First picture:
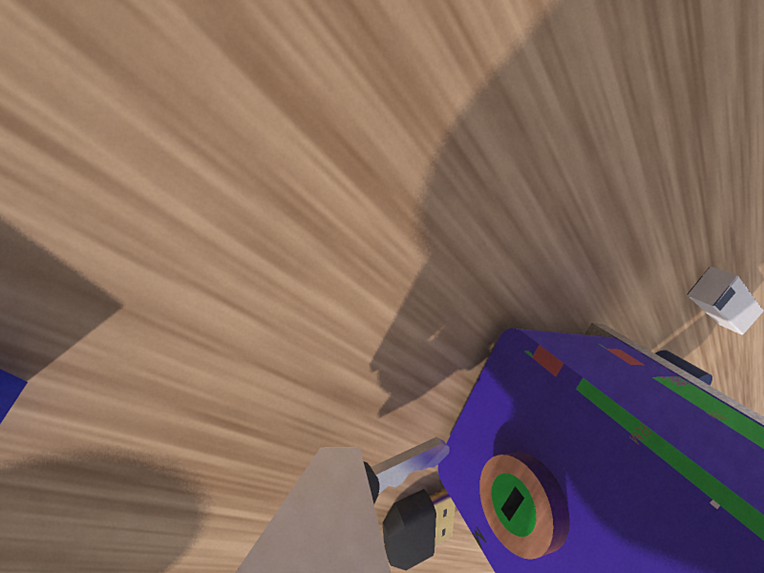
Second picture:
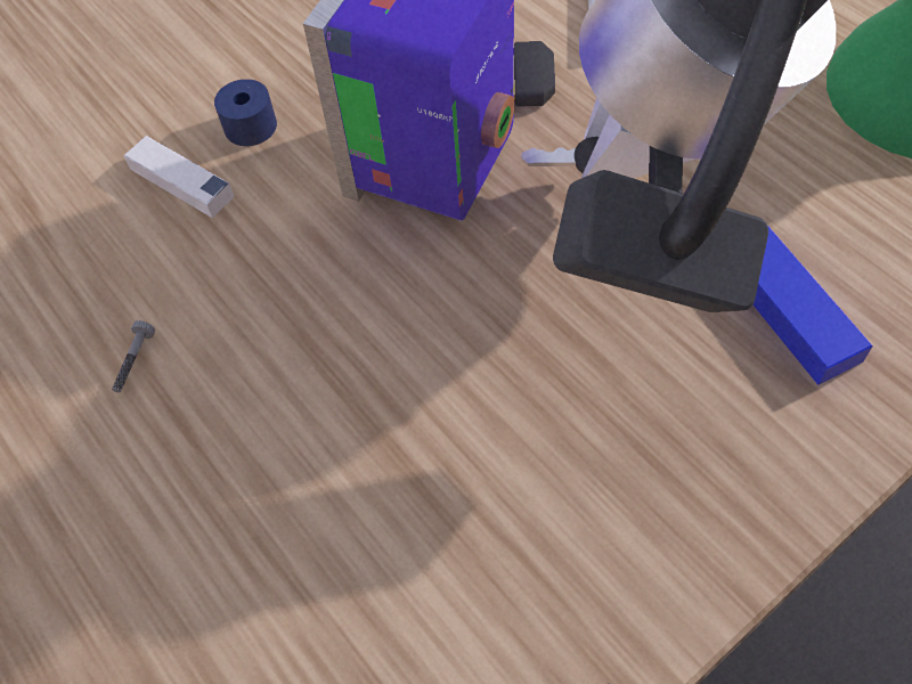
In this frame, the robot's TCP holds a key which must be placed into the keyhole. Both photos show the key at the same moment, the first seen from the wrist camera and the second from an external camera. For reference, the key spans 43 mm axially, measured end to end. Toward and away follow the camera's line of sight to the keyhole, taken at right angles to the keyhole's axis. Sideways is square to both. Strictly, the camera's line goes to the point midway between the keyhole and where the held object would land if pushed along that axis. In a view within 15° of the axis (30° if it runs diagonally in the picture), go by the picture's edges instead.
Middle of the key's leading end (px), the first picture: (446, 447)
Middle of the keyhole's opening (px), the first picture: (512, 503)
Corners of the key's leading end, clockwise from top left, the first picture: (443, 440), (449, 447), (448, 453), (443, 446)
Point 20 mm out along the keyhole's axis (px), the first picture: (453, 519)
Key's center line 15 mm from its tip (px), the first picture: (403, 467)
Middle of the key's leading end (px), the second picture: (521, 157)
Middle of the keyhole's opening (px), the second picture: (504, 122)
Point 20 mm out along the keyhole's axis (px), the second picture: (547, 134)
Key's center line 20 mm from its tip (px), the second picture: (565, 156)
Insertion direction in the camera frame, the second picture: [-0.91, -0.32, 0.25]
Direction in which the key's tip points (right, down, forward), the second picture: [-0.98, -0.03, 0.20]
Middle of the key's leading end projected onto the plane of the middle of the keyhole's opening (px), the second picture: (505, 152)
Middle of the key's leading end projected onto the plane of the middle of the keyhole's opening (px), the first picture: (466, 444)
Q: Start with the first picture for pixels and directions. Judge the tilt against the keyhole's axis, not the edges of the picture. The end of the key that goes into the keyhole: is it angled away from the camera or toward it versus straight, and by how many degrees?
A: Toward the camera, 11°
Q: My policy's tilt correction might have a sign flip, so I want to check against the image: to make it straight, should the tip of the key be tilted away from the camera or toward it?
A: The tip should be tilted away from the camera.
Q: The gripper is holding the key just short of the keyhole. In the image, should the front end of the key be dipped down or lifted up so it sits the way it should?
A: down
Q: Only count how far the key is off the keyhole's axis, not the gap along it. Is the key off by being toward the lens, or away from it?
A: Away from the lens, 11.7 mm.
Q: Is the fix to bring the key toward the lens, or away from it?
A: Toward the lens, 11.7 mm.
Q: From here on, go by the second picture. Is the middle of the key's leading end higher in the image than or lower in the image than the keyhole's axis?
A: Lower
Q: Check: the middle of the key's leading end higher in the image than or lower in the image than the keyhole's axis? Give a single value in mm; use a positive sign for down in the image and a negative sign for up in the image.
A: 12.6
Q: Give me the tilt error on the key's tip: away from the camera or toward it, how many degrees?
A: Toward the camera, 7°
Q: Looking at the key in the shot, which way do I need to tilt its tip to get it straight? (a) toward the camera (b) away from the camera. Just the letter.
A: b
